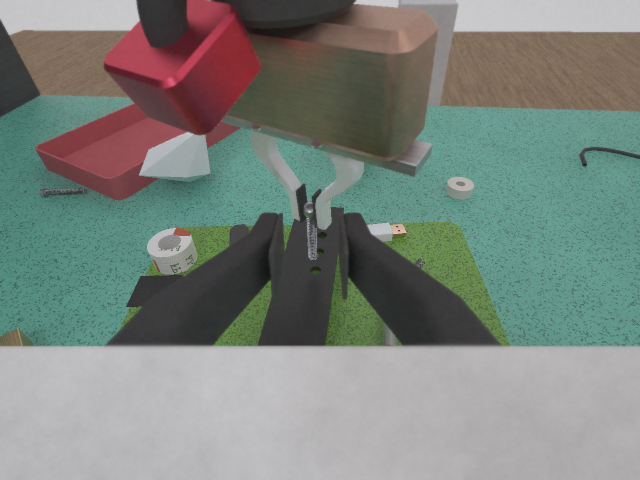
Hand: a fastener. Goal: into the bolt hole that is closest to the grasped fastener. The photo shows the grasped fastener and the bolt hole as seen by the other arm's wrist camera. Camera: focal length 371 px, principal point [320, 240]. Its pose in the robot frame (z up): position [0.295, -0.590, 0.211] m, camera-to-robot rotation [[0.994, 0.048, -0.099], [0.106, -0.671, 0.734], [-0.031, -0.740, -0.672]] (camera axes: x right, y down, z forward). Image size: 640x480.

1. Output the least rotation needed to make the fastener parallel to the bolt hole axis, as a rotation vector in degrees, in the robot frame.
[-3, -1, 0]
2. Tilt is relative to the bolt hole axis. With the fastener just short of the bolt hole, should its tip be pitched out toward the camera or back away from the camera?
Out toward the camera
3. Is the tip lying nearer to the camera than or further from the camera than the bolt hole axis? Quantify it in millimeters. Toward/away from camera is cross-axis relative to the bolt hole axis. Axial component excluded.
0.3 mm further
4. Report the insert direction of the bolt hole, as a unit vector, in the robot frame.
[0.00, 0.00, -1.00]
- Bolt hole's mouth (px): [315, 270]
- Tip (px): [312, 257]
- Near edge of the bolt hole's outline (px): [315, 274]
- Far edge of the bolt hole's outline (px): [315, 266]
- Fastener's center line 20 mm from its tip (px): [311, 235]
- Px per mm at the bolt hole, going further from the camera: 1.1
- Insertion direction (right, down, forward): [0.03, 0.74, 0.67]
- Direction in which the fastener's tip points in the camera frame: [0.01, 0.71, 0.71]
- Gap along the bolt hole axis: 12.2 mm
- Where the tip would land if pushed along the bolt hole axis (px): [313, 270]
